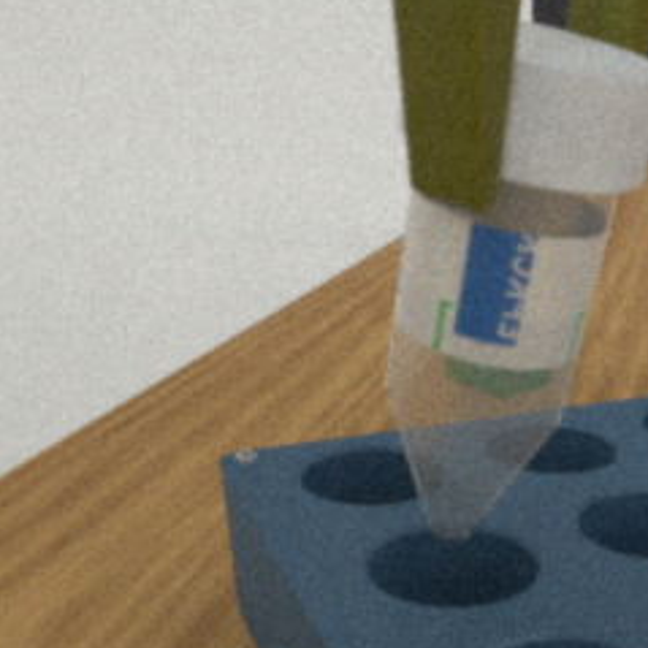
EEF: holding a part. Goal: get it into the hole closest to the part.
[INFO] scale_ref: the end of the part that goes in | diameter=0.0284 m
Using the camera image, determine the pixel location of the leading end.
[449, 527]
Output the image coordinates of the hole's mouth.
[453, 561]
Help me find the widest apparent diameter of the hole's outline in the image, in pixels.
170
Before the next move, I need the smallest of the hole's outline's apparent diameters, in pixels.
81
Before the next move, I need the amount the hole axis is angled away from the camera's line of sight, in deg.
62
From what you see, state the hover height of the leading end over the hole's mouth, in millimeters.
3.7
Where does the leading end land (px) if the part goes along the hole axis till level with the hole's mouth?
[449, 546]
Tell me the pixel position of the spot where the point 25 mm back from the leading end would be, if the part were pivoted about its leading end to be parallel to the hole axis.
[449, 389]
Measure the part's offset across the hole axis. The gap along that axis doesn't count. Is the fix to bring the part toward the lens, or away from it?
Toward the lens, 5.5 mm.
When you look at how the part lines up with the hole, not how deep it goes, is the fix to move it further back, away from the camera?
No
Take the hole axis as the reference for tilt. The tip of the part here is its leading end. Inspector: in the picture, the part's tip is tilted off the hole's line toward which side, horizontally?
Left
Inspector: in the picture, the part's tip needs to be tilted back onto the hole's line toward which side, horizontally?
Right
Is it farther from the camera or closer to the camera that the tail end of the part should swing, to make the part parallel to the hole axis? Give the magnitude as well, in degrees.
8 deg farther
